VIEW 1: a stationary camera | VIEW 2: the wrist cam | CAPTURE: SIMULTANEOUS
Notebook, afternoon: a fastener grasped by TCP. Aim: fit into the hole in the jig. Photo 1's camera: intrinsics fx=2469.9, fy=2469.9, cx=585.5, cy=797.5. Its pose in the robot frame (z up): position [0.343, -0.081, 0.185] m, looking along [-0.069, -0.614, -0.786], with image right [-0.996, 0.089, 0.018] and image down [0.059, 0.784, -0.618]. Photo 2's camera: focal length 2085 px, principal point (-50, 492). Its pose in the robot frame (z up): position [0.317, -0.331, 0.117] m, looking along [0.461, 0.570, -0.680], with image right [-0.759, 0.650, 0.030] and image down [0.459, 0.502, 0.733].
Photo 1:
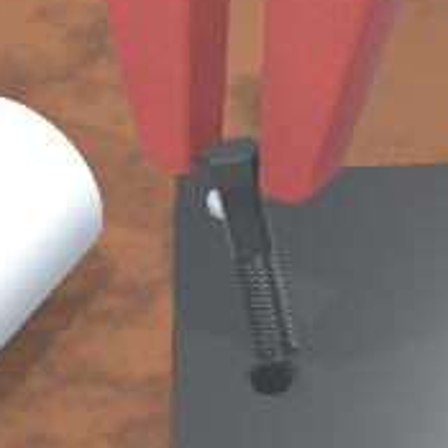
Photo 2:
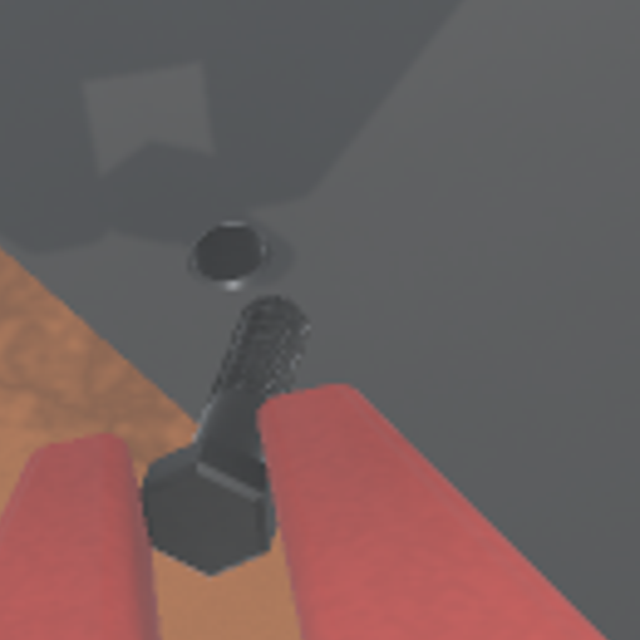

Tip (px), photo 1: (277, 353)
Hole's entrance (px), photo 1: (271, 376)
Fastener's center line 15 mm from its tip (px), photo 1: (241, 197)
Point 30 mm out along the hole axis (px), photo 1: (242, 111)
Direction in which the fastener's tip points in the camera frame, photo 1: [0.15, 0.84, 0.53]
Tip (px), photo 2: (274, 323)
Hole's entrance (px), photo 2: (229, 257)
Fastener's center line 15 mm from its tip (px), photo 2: (221, 472)
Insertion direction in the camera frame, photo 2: [-0.03, -0.73, 0.68]
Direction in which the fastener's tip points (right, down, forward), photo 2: [0.30, -0.57, 0.76]
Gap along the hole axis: 4.6 mm
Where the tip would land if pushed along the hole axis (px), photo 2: (263, 269)
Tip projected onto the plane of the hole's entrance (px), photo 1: (281, 391)

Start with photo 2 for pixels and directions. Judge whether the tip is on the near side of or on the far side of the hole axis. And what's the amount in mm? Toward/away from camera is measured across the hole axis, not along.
Far side, 1.5 mm

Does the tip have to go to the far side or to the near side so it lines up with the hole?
Near side

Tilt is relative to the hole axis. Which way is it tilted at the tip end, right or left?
right

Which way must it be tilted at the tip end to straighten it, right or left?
left

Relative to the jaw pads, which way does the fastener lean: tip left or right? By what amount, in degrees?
Right, 17 degrees

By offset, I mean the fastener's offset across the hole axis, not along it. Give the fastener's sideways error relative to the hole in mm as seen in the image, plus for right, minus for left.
+1.8 mm

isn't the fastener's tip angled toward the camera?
no

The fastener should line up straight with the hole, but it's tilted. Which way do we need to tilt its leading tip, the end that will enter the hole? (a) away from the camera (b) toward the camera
b
